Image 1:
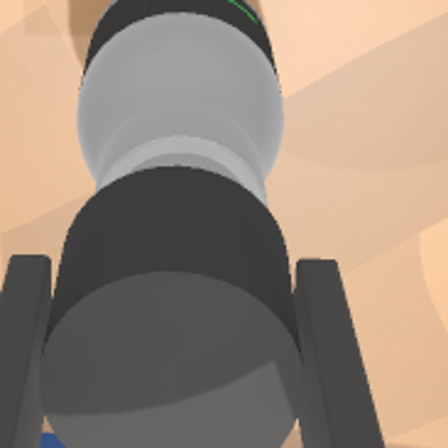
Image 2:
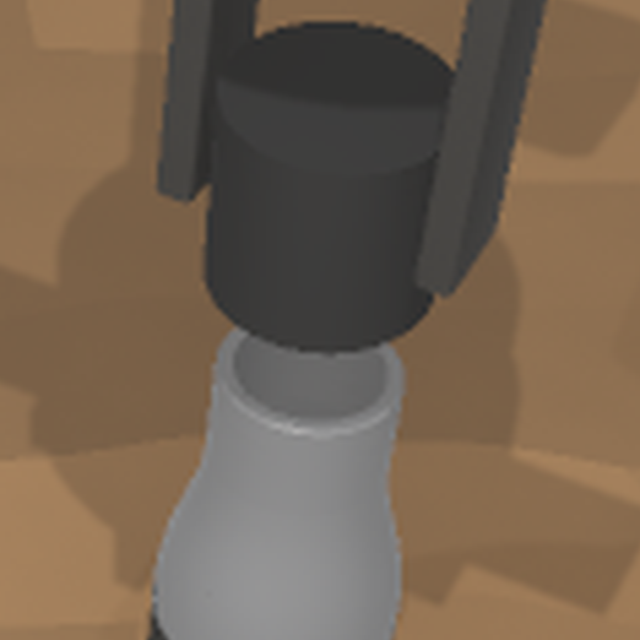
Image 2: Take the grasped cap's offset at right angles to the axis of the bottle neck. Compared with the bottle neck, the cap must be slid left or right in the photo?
Right
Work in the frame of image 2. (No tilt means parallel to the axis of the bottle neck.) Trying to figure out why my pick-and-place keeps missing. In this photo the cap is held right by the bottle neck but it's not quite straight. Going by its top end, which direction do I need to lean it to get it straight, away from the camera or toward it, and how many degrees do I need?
Away from the camera, 1.6°
